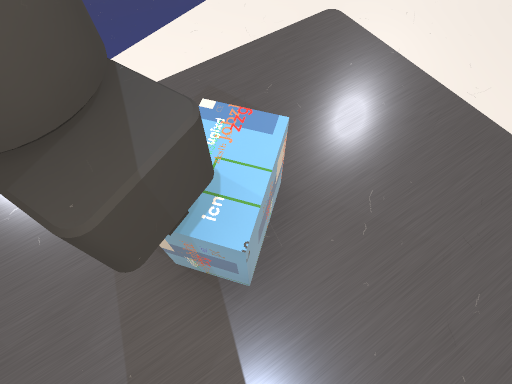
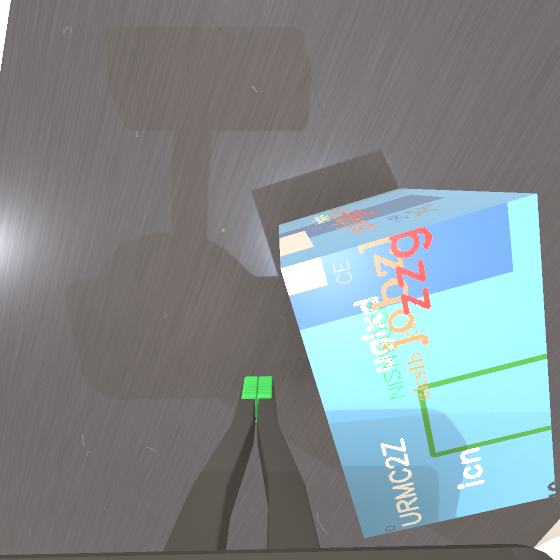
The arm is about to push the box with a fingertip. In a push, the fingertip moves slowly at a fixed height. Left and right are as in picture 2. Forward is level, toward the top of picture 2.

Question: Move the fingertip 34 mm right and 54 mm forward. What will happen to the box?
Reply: It slides, and turns clockwise by about 15° (seen from above).

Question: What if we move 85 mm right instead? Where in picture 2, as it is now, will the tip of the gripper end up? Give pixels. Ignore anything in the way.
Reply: (434, 387)
